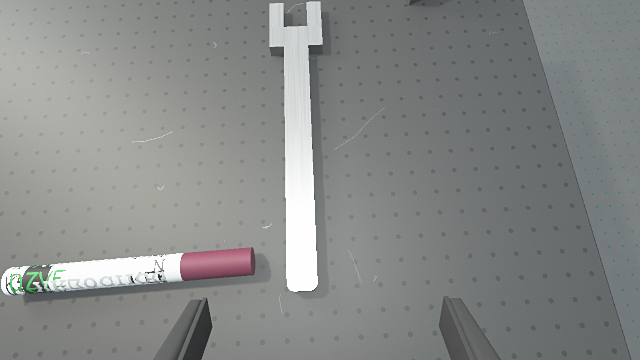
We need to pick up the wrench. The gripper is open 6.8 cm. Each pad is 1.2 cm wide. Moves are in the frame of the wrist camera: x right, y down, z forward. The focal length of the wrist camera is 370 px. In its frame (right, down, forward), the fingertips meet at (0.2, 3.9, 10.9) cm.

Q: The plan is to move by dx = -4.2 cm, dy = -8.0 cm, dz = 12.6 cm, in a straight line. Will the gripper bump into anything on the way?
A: No

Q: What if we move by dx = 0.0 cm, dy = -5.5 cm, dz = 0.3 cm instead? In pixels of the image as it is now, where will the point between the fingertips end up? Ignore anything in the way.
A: (324, 127)

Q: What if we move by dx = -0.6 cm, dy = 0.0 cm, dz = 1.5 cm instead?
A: (305, 295)

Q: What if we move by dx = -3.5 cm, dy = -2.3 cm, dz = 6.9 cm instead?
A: (251, 212)
